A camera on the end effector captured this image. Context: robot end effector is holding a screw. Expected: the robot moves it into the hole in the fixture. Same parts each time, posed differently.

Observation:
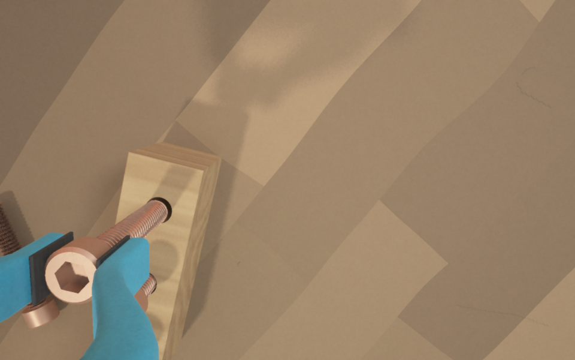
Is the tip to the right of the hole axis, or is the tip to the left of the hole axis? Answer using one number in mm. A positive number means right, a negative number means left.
-0.3

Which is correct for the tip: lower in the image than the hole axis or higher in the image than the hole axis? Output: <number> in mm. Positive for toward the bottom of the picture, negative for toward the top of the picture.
0.0

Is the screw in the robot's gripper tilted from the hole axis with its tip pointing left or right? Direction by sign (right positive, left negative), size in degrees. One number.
0

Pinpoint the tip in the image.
(156, 211)

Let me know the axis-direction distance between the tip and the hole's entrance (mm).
2.2

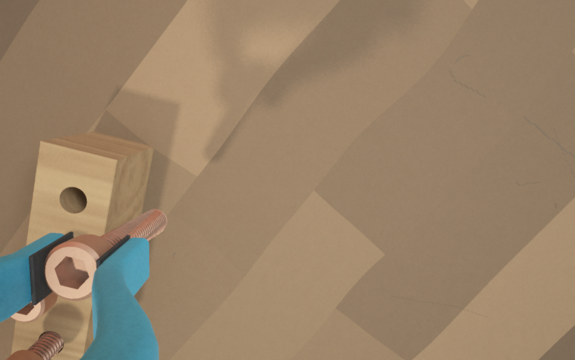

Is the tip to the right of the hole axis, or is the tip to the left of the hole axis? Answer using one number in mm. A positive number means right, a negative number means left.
33.5

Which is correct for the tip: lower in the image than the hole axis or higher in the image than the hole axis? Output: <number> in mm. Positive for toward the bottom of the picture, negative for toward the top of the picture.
8.3

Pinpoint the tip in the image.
(155, 220)

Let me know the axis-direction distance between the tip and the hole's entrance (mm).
0.9

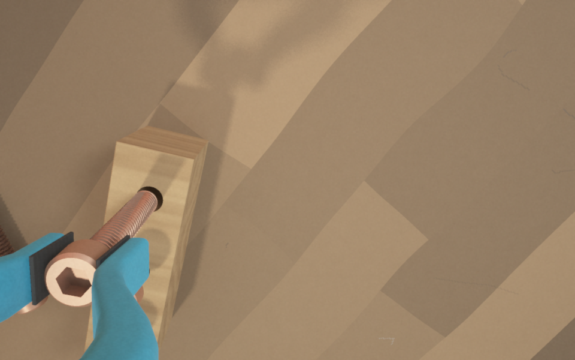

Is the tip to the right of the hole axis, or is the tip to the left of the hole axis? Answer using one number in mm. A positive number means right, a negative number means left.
-0.6

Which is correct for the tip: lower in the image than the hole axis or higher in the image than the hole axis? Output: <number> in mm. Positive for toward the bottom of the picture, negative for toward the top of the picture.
0.0

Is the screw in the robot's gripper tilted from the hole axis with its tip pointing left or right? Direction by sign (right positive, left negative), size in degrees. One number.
0

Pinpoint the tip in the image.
(145, 201)

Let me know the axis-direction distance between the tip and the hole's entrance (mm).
3.1

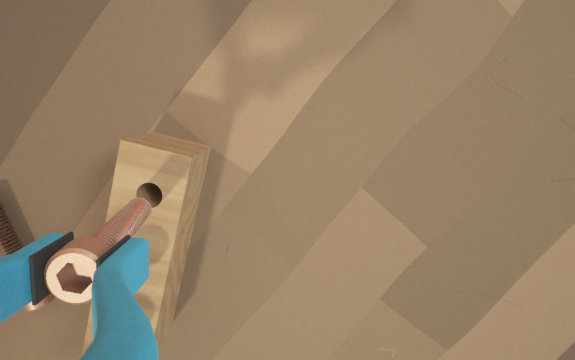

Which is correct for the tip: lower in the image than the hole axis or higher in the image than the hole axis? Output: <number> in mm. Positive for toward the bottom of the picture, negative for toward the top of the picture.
2.9

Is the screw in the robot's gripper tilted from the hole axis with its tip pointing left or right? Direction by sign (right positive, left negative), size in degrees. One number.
-5

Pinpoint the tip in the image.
(139, 209)

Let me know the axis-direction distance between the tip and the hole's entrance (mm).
12.2

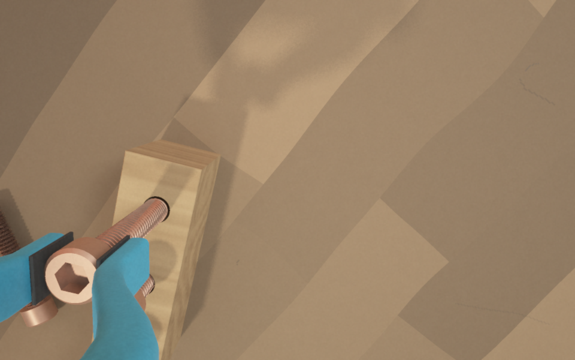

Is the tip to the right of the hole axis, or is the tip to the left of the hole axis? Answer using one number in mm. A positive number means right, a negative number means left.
0.0

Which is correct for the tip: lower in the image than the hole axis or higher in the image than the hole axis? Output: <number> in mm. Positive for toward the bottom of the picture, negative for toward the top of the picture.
0.0

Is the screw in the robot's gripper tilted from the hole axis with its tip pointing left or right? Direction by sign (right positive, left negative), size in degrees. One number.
0

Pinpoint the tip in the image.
(156, 209)

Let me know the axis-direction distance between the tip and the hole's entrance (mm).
0.2
